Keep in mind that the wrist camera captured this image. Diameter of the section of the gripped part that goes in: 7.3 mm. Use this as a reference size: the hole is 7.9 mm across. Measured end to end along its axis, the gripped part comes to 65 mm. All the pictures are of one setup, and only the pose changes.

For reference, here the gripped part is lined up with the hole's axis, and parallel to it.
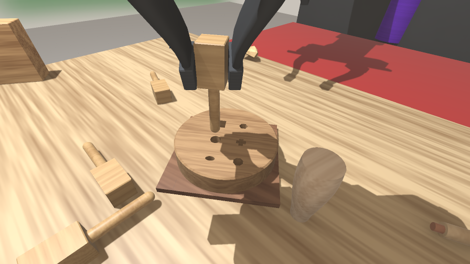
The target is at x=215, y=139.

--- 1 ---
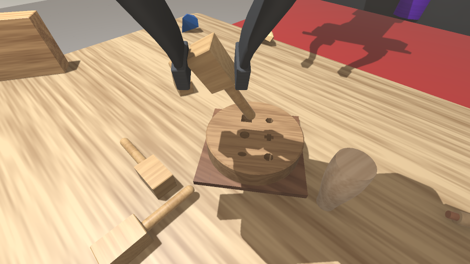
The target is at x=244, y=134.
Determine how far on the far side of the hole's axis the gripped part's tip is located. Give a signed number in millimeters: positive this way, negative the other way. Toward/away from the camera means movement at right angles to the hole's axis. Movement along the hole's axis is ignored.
+0.9

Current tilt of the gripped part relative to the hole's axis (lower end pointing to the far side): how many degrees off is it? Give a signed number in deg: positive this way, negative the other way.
+8

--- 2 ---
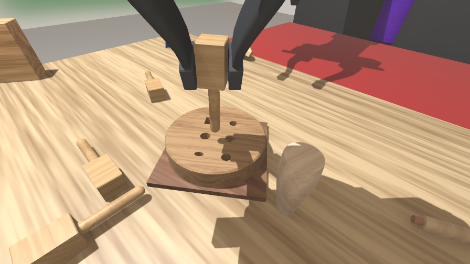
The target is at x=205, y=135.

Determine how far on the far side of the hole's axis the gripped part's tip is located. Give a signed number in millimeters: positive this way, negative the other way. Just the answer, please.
-6.0

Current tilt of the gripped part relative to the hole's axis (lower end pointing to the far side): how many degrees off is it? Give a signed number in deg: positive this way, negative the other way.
0

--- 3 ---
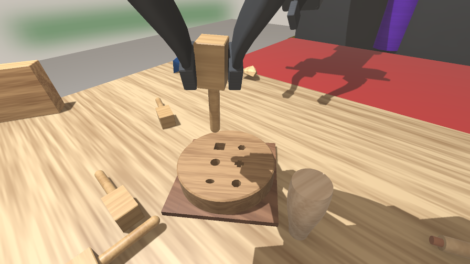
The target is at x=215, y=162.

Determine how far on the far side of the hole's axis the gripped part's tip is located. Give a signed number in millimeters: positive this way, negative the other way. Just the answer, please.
+2.5

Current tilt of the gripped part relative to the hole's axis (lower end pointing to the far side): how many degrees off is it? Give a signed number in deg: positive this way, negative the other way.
+4

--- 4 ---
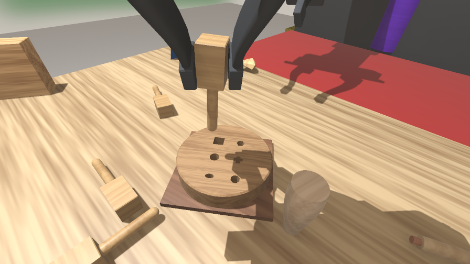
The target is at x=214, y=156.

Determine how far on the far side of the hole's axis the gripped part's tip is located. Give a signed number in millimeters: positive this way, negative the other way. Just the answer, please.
+1.1

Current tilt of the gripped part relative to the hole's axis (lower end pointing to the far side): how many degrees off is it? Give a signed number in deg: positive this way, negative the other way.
+2

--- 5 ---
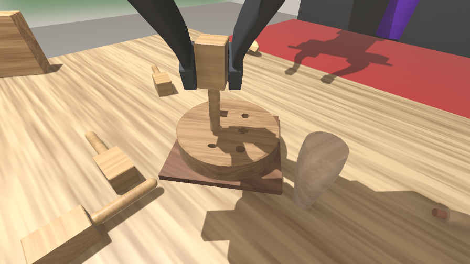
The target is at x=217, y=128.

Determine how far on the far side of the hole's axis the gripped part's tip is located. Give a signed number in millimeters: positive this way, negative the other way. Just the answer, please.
-5.8

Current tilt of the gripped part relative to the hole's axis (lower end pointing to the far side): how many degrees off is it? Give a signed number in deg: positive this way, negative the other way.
0

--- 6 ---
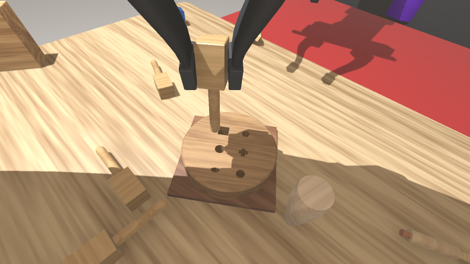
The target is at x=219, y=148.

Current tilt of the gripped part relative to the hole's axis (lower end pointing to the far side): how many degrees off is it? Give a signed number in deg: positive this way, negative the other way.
-11

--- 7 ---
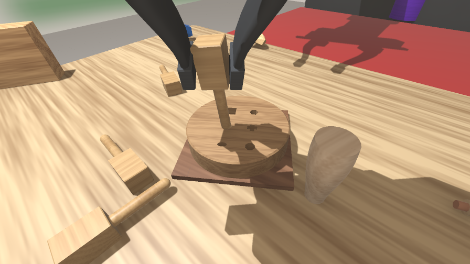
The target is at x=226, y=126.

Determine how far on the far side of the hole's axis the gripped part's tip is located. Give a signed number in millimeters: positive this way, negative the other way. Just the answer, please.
-4.1

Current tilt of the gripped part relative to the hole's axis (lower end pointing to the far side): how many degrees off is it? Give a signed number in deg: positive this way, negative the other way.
+2
